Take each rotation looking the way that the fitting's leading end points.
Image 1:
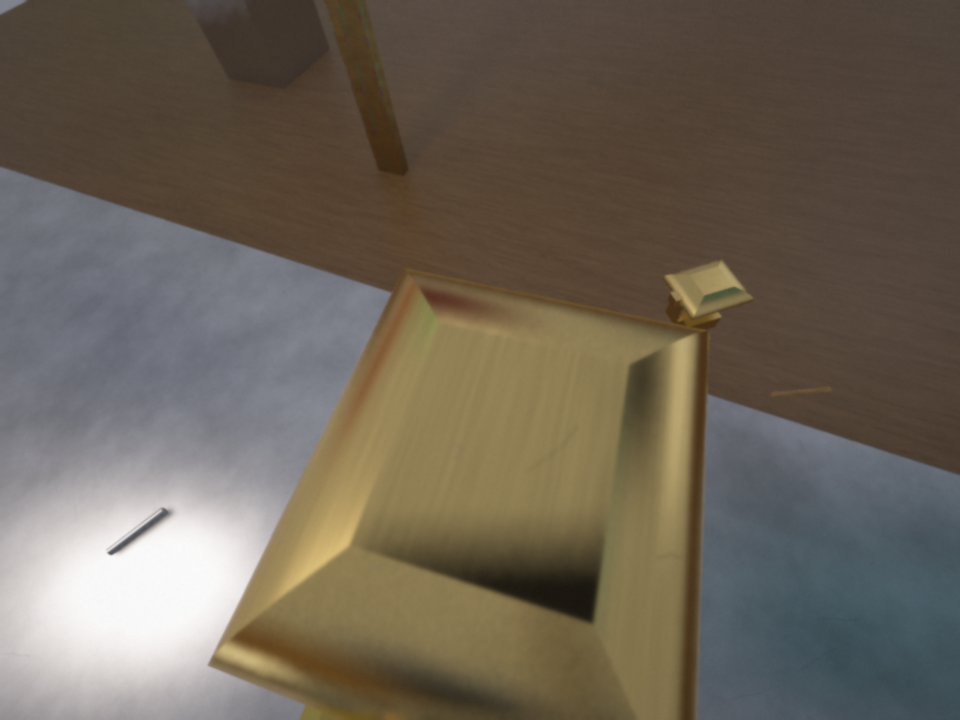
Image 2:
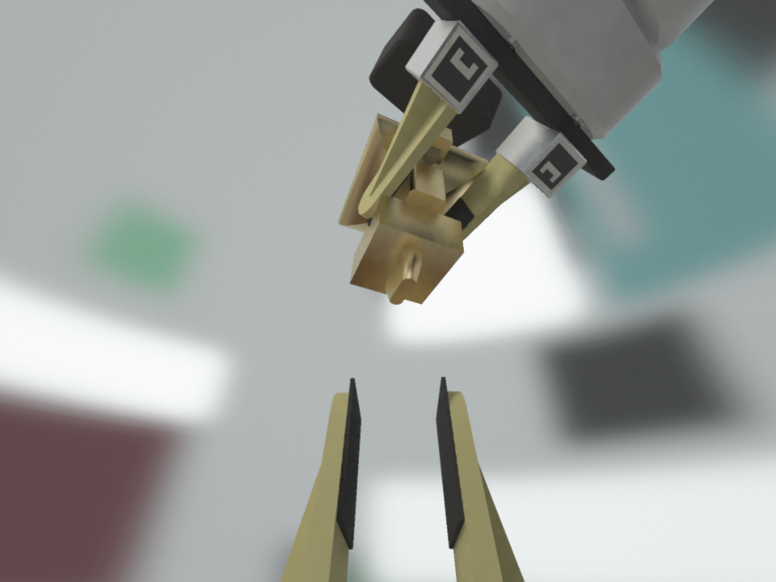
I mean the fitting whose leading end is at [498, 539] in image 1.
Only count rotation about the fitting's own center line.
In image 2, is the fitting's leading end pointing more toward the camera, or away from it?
Toward

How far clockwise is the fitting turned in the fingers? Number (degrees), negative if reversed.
16

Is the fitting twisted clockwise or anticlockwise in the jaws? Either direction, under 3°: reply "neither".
Clockwise
